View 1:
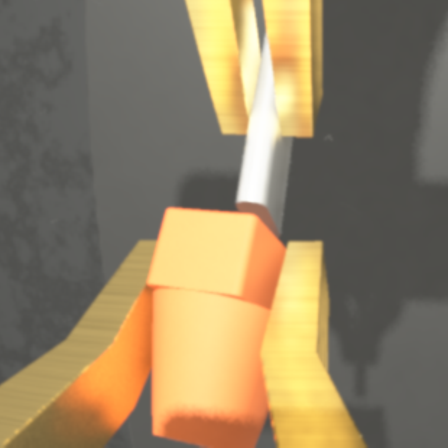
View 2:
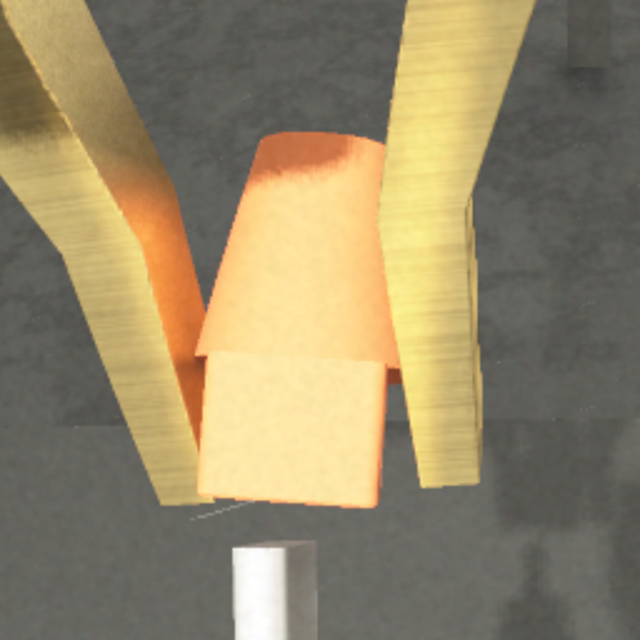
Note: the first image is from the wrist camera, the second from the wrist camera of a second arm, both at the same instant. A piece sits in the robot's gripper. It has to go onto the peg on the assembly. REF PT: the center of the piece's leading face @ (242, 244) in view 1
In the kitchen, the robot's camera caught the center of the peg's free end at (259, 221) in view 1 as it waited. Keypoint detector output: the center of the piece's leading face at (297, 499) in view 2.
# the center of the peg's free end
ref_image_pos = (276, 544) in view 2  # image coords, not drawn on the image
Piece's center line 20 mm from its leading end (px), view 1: (220, 353)
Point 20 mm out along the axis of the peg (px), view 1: (245, 329)
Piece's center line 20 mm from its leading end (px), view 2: (312, 305)
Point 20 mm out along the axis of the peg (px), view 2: (276, 350)
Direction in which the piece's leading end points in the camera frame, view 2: [-0.06, 1.00, -0.04]
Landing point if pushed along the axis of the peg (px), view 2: (298, 544)
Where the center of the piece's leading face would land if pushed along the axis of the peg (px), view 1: (246, 219)
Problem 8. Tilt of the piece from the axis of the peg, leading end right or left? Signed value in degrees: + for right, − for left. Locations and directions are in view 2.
-4
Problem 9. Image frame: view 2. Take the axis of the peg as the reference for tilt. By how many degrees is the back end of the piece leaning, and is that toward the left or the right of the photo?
4°, toward the right.
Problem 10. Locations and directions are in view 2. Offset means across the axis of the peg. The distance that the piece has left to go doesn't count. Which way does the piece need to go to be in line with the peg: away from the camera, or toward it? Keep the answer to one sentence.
It needs to go away from the camera.
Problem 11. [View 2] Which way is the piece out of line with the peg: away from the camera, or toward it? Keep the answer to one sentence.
It is out of line toward the camera.
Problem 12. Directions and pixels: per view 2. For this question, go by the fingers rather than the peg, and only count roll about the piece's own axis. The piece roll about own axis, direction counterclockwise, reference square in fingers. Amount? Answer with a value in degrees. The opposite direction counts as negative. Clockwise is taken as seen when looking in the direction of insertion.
+9
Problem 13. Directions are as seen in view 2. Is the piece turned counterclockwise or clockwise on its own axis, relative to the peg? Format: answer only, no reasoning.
Counterclockwise
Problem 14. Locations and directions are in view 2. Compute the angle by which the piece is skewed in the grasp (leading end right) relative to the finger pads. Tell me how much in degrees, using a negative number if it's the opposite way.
-8
